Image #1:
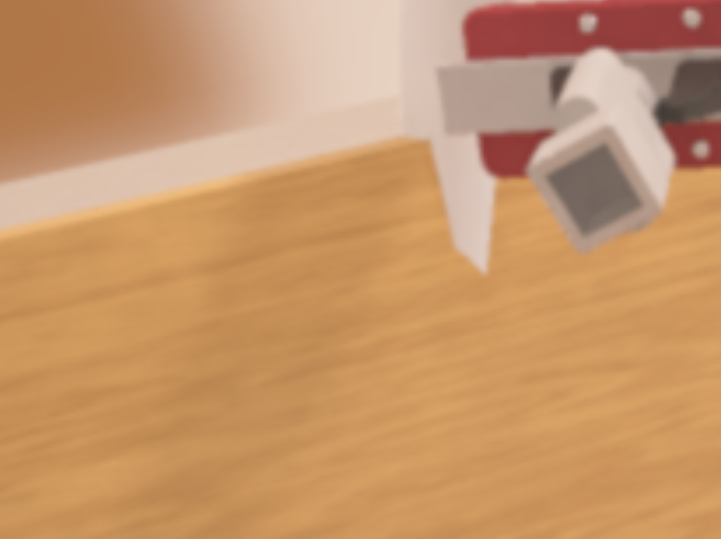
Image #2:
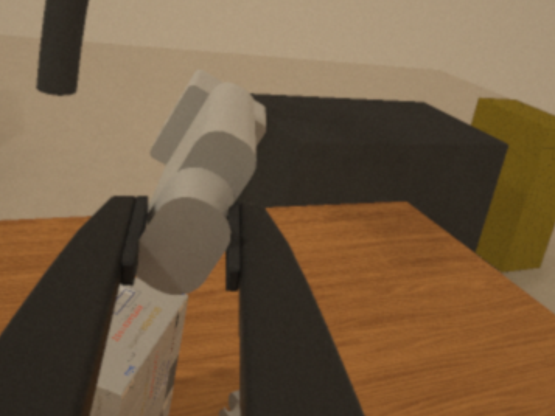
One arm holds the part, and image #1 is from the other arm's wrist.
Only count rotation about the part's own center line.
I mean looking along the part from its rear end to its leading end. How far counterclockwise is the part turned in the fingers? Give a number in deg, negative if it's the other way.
-26

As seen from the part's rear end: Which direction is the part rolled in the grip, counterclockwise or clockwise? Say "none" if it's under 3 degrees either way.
Clockwise

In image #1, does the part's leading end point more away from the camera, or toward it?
Toward
